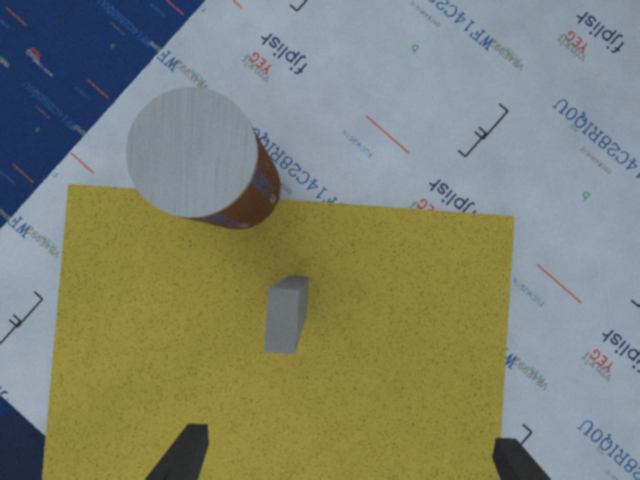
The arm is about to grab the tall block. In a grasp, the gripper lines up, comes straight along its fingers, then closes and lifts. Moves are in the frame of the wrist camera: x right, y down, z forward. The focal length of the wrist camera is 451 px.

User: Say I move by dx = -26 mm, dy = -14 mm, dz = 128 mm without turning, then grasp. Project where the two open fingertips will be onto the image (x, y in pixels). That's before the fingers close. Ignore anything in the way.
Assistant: (219, 297) and (343, 302)

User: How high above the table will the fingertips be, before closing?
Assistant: 120 mm

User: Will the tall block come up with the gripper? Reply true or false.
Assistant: true

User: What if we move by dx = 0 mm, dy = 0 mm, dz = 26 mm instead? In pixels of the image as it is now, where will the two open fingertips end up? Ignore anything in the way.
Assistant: (231, 393) and (456, 403)

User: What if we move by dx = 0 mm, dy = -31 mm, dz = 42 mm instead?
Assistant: (241, 276) and (441, 284)
